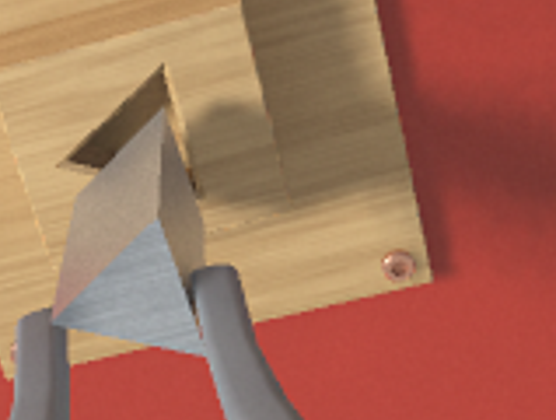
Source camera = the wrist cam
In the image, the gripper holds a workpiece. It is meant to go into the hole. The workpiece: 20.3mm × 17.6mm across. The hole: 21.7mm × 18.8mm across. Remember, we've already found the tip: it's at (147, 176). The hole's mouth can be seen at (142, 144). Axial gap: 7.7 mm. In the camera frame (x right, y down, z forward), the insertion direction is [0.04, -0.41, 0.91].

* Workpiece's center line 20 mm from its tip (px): (143, 233)
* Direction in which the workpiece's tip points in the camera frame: [0.11, -0.37, 0.92]
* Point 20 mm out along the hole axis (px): (146, 201)
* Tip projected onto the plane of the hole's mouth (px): (146, 155)
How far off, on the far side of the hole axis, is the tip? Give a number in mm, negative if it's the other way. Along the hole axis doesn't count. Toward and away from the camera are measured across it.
1.9
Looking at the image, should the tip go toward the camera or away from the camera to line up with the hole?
Toward
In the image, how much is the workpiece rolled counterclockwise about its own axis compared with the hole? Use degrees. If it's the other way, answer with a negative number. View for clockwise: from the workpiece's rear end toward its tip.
3
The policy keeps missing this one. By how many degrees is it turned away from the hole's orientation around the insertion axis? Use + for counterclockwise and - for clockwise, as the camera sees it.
3°
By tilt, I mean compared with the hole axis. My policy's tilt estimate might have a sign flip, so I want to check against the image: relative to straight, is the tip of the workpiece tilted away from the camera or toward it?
The tip is tilted away from the camera.
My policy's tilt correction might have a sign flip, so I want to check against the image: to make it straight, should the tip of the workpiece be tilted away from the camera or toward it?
The tip should be tilted toward the camera.
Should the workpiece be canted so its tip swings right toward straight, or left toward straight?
Left
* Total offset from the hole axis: 2.0 mm
